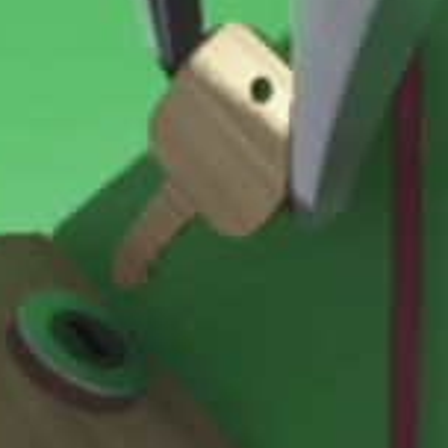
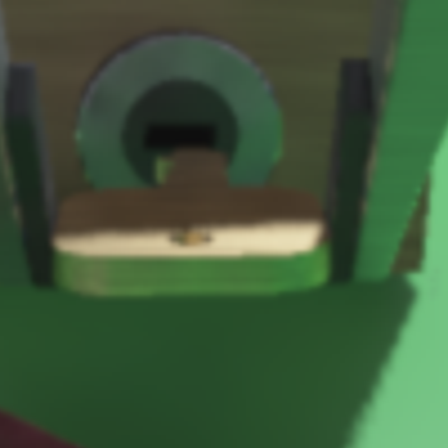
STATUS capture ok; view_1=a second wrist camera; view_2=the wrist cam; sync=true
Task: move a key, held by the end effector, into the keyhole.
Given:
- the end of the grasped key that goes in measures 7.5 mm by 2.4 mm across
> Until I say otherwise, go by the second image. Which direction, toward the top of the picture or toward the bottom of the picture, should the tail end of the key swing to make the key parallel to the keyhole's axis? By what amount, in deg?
down, 1°
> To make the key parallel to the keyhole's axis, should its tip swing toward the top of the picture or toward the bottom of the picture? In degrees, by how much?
up, 1°
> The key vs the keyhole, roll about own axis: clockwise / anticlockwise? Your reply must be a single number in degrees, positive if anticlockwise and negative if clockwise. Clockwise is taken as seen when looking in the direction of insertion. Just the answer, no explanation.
+4
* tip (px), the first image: [122, 283]
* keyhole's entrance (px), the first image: [88, 339]
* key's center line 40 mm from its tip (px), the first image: [276, 79]
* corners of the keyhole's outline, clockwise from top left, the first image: [65, 322], [79, 320], [111, 356], [96, 358]
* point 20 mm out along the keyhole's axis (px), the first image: [147, 238]
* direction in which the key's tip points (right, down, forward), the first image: [-0.55, 0.70, 0.46]
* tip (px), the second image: [189, 160]
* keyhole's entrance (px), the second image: [180, 136]
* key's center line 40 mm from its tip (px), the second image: [191, 265]
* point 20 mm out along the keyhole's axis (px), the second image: [201, 179]
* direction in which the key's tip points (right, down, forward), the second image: [0.01, -0.37, 0.93]
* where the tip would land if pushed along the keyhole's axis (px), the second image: [178, 136]
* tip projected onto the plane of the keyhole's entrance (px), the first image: [89, 340]
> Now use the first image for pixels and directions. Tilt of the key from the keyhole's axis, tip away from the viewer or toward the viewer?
away
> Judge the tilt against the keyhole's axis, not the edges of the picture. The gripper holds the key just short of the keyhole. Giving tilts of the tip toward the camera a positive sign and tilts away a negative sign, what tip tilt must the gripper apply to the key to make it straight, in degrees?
+4°
